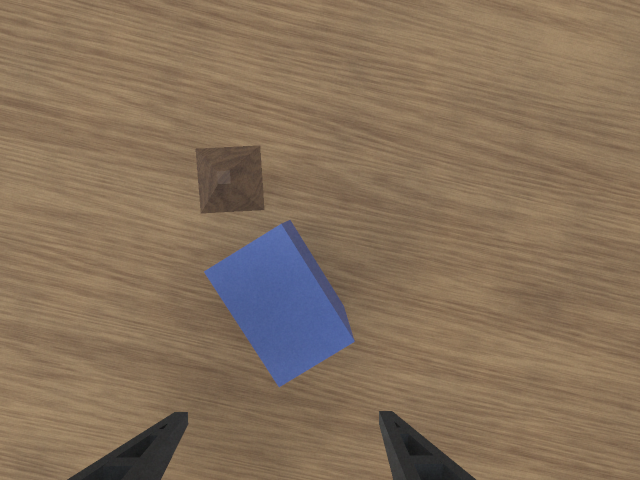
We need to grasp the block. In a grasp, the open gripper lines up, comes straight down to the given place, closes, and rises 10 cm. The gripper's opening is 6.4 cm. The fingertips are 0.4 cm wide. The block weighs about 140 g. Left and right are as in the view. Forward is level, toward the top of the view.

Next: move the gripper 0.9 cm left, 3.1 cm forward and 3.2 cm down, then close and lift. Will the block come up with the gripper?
No

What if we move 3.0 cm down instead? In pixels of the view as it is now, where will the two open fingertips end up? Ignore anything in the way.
(211, 378) and (366, 378)

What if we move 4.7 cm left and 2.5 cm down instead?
(91, 385) and (252, 384)
